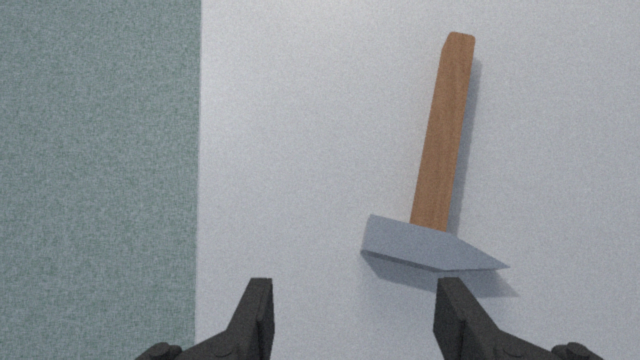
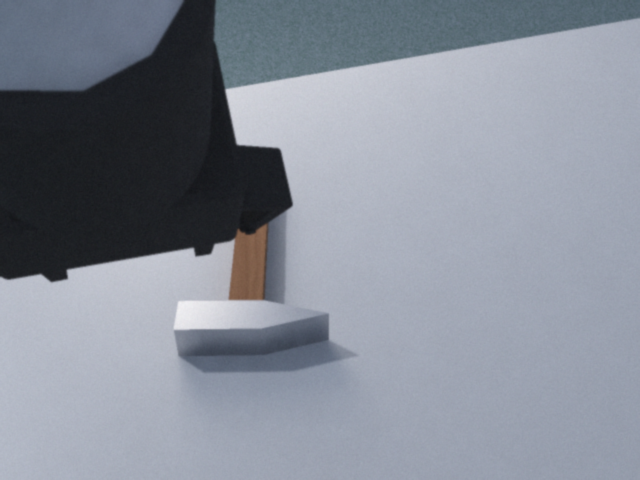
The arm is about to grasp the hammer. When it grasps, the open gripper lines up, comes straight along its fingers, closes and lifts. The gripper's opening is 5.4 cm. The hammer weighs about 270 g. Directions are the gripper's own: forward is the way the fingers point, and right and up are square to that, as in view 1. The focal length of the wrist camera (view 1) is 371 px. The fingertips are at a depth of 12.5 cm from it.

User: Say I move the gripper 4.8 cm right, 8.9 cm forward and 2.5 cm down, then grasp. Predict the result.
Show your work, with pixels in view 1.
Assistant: Open fingertips: (376, 246) and (469, 246)
Their height above the table: 2.1 cm
Way in: a finger hits the hammer at (473, 268).
Answer: A finger hits the hammer on the way in.
